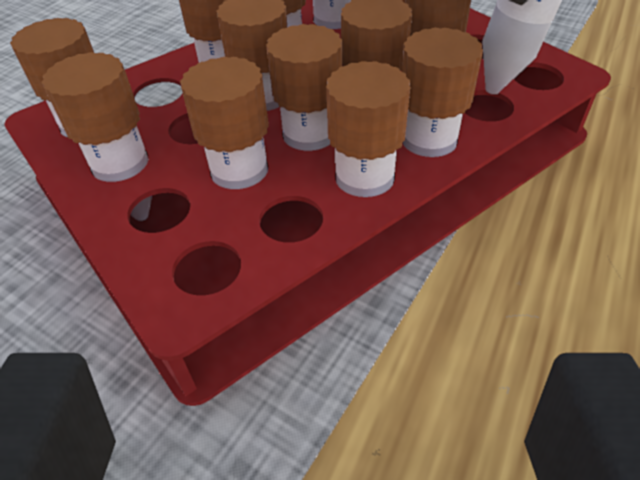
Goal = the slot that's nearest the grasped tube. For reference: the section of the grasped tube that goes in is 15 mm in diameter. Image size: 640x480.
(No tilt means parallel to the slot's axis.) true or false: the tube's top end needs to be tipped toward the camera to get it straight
true
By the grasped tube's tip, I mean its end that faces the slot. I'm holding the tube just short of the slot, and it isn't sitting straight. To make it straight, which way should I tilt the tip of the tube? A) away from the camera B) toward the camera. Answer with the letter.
A
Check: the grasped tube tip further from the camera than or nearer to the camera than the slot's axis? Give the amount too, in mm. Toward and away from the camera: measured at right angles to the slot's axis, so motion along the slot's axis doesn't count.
Further, 2.3 mm
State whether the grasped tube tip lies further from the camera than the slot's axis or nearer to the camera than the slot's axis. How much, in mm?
Further, 2.3 mm
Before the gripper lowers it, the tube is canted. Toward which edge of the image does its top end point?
Right
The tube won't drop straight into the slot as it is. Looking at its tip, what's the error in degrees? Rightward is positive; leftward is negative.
-8°
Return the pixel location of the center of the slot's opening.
[486, 105]
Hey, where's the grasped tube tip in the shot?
[491, 90]
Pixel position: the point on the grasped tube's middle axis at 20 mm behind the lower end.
[518, 25]
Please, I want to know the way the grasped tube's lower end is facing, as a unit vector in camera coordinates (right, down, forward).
[-0.12, 0.67, 0.74]
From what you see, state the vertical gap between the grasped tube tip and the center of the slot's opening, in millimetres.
3.7 mm
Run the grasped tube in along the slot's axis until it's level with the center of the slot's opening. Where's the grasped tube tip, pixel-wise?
[489, 101]
